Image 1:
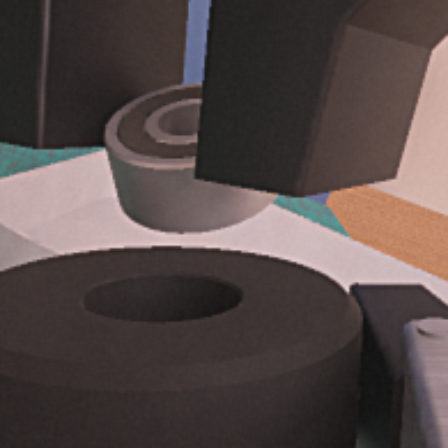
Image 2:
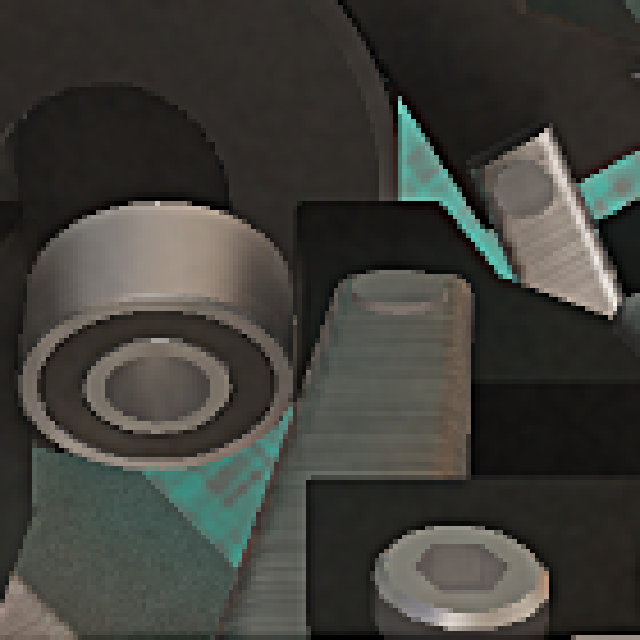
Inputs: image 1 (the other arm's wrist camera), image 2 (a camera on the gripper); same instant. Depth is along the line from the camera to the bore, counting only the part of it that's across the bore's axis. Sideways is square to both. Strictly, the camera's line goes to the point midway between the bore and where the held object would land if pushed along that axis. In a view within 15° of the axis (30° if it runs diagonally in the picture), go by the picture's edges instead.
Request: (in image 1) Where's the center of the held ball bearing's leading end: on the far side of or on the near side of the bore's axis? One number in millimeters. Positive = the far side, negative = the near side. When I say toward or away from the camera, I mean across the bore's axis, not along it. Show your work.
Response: Image 1: leading end at (201, 183), bore at (162, 294)
Image 2: leading end at (161, 295), bore at (107, 200)
Let g be the gap along the axis, d the offset away from image 1's camera, and s the offset to the right in image 1
s ≈ 4.3 mm
In image 1 it looks 11.7 mm out along the axis: 0.95 g + 0.3 d - 0.01 s = 11.7
In image 2 it looks 6.3 mm across the axis (right is positive): -0.91 d + 0.42 s = 6.3
Solving: g = 13.9 mm, d = -4.9 mm
Answer: -4.9

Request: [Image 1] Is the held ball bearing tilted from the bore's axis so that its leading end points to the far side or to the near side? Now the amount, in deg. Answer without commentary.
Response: Far side, 24°

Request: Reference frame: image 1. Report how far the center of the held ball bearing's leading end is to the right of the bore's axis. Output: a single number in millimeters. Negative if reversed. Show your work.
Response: Leading end at (201, 183), bore at (162, 294)
Gap along the axis ≈ 13.8 mm
Pushed straight in, it lands at (199, 307)
Its miss has a component of 37.8 px right
Scale that way ≈ 8.9 px/mm
Offset = 37.8 / 8.9 = 4.2 mm
Answer: 4.2

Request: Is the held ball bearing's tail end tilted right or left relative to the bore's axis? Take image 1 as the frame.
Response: Left

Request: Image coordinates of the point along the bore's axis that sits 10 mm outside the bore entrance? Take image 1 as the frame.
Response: (162, 209)

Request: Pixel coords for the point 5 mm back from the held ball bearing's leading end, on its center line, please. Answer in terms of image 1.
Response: (194, 142)

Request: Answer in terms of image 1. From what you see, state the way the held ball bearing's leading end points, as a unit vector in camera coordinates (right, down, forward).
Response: [0.10, 0.82, 0.56]

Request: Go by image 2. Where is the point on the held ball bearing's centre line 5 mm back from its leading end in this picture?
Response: (159, 354)

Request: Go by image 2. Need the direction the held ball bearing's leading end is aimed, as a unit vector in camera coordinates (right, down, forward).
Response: [-0.06, -0.60, 0.79]

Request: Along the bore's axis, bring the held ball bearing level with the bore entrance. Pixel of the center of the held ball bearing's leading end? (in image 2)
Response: (189, 220)
